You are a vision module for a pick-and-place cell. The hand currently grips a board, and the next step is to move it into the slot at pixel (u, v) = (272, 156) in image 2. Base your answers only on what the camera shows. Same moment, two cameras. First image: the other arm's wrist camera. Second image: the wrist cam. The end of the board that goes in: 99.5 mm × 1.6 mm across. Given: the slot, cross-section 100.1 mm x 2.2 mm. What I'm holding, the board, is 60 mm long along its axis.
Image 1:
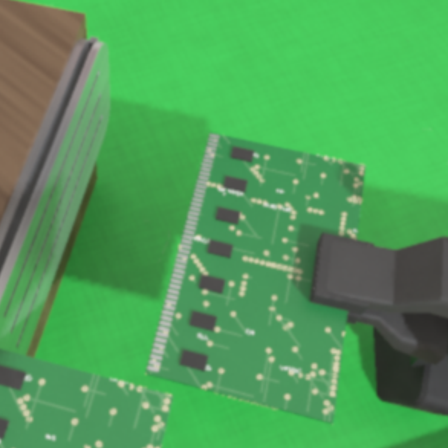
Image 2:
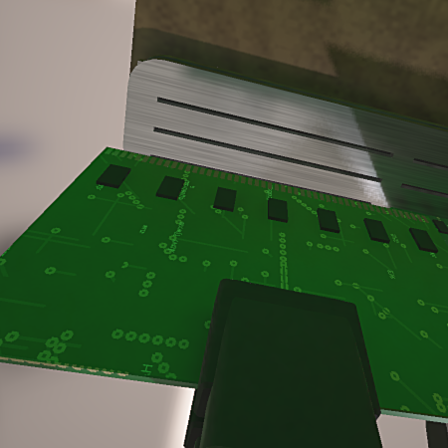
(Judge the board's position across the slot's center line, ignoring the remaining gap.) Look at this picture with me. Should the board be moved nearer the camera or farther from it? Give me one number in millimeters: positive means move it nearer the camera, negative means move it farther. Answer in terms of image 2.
-12.0 mm

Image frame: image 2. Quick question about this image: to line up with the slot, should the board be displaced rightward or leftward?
It should be displaced leftward.

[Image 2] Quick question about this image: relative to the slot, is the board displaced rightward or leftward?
It's displaced rightward.

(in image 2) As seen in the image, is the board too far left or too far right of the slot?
Too far right
